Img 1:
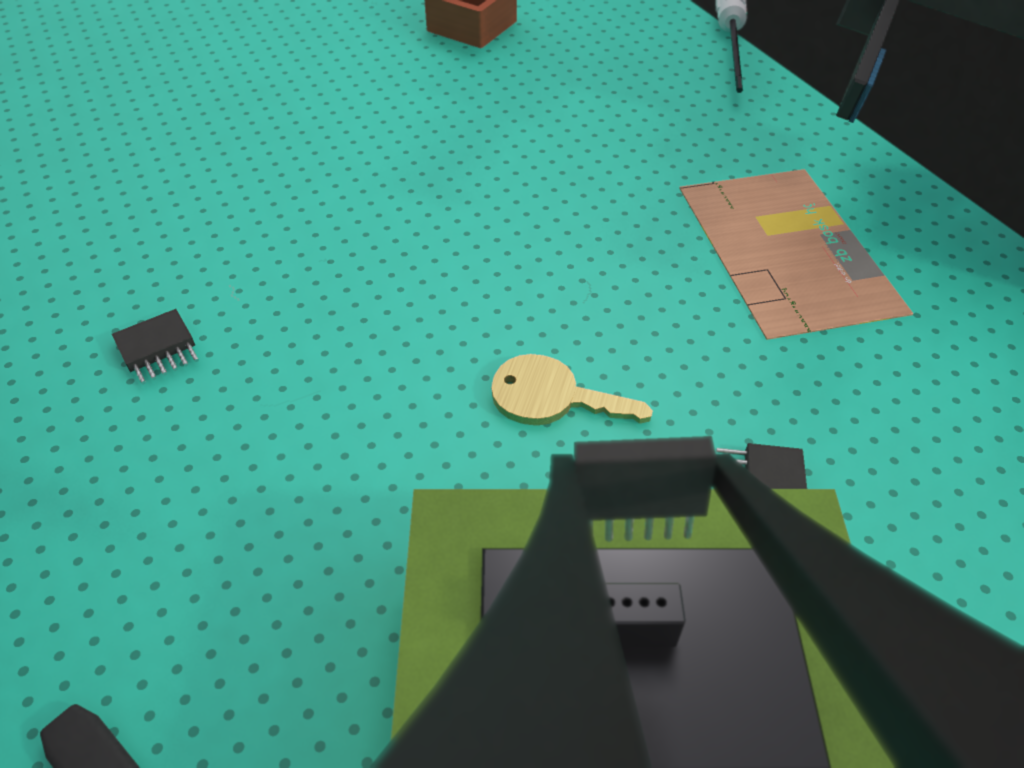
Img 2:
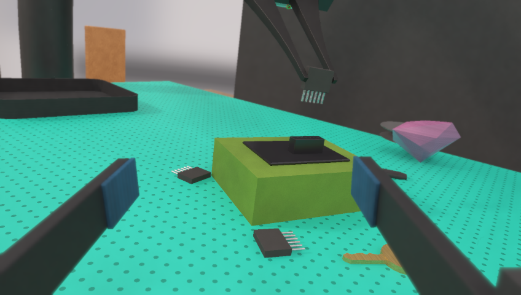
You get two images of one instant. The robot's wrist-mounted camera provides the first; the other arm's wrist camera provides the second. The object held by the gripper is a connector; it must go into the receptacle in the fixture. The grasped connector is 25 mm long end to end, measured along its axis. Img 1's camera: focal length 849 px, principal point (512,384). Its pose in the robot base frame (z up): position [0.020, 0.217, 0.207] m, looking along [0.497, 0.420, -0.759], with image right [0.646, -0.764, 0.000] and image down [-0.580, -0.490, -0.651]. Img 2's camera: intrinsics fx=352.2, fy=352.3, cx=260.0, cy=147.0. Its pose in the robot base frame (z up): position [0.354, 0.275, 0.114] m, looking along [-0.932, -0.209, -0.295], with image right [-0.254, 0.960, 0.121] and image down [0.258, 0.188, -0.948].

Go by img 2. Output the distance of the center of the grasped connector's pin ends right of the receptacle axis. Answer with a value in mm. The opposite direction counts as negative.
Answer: -1.1
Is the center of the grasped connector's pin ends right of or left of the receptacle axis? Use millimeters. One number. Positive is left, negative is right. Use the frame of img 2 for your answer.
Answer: +1.1
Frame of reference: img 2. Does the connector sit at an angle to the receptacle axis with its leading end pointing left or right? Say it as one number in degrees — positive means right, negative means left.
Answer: -5.1
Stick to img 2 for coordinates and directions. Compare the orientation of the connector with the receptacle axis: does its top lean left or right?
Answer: Right
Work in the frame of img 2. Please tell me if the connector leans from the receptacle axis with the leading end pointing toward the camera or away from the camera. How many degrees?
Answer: Away, 0.4°
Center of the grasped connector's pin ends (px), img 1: (638,537)
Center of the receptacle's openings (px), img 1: (618,602)
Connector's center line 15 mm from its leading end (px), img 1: (641,486)
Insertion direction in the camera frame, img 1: [0.00, 0.65, 0.76]
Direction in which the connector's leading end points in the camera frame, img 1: [0.07, 0.69, 0.72]
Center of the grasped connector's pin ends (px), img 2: (311,102)
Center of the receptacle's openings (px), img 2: (307,137)
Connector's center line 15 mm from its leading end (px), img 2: (317,82)
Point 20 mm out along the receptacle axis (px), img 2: (311,111)
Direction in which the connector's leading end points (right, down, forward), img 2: [-0.21, 0.93, 0.31]
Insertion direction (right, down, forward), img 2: [-0.12, 0.95, 0.30]
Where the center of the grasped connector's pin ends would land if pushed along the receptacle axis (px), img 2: (306,137)
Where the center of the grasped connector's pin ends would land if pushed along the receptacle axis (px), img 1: (623,605)
